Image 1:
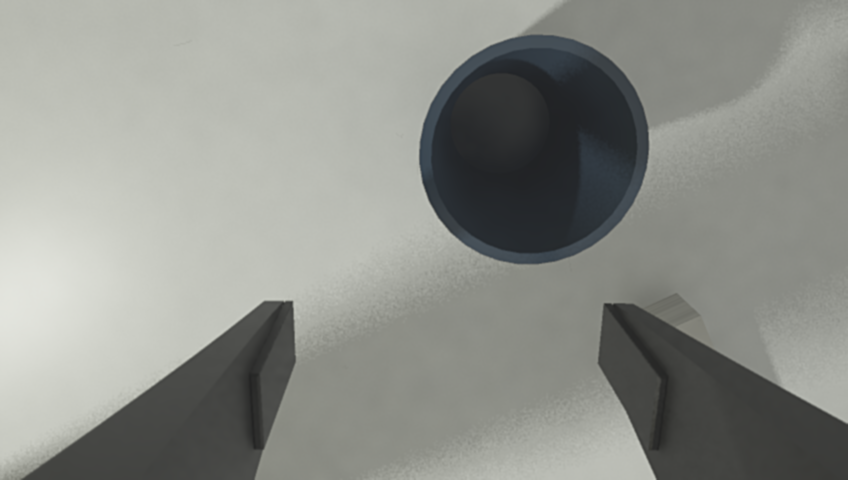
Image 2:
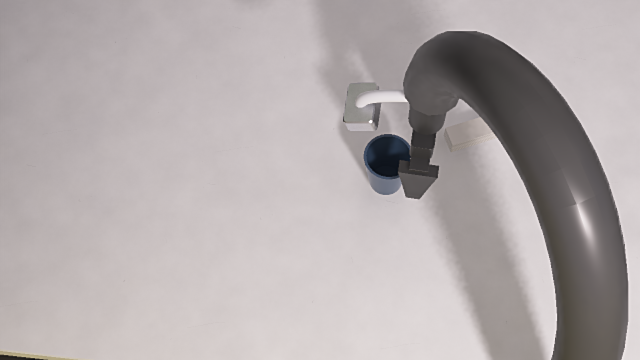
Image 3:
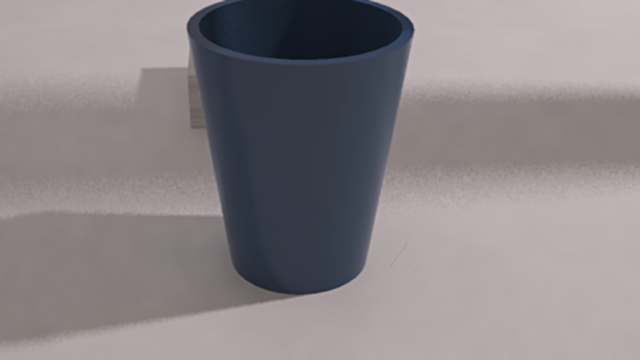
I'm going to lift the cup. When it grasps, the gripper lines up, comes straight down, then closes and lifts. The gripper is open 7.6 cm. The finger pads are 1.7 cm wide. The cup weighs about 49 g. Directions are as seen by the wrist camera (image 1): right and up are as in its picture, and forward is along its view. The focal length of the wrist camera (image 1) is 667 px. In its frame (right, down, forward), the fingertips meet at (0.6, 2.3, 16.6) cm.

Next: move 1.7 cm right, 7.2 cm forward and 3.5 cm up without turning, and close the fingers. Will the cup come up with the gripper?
Yes

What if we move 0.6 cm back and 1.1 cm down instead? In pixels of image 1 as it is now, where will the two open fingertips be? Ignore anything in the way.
(290, 381) and (606, 382)

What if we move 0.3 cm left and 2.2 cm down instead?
(280, 418) and (586, 419)
